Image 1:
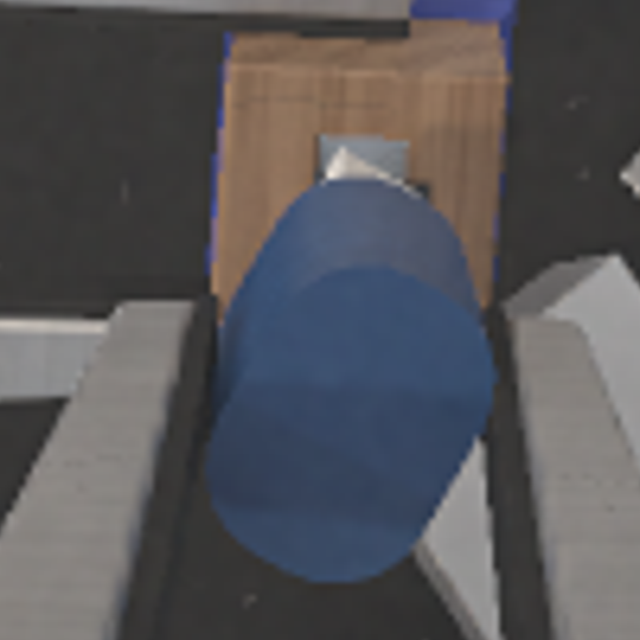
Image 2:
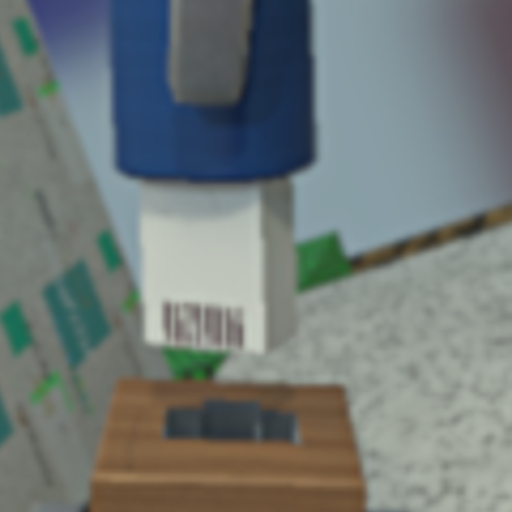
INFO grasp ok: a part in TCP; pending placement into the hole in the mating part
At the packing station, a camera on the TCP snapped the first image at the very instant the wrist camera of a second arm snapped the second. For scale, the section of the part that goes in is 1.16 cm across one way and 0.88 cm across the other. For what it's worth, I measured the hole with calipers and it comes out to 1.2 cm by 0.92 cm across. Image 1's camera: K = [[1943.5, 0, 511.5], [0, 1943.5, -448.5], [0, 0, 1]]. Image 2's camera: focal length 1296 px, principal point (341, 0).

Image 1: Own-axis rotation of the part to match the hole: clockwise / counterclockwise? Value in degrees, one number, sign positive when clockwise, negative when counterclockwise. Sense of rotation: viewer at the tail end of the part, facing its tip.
-27

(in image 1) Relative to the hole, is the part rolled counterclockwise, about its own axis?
no

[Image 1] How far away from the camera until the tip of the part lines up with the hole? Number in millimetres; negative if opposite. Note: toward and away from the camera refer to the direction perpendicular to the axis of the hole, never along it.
1.2

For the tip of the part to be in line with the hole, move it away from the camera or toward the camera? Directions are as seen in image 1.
away

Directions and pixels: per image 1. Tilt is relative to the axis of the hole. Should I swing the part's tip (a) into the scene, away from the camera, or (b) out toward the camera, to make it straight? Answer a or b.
b

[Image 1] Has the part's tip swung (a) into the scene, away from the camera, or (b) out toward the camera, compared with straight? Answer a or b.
a

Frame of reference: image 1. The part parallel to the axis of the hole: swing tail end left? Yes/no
yes

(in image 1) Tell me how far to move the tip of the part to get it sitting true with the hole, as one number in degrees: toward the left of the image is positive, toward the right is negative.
-3°

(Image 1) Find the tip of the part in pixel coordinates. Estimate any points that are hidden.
(337, 239)

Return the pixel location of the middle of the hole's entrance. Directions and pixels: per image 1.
(357, 214)

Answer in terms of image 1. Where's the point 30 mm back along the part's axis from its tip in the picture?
(349, 397)

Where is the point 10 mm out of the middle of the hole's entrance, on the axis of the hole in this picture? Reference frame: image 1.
(354, 266)

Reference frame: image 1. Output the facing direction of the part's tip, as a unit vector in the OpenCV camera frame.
[-0.11, 0.05, 0.99]

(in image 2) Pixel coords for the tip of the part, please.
(222, 339)

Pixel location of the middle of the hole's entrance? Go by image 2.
(231, 424)

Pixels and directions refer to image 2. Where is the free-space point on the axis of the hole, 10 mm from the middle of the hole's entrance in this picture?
(237, 315)

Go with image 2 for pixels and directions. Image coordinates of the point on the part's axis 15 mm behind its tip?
(216, 169)

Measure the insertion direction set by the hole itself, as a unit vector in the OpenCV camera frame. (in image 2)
[-0.06, 1.00, 0.07]

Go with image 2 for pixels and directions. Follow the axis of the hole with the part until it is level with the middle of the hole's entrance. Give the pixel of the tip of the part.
(217, 430)

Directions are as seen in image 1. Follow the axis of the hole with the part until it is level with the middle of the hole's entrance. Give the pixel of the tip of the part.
(341, 198)
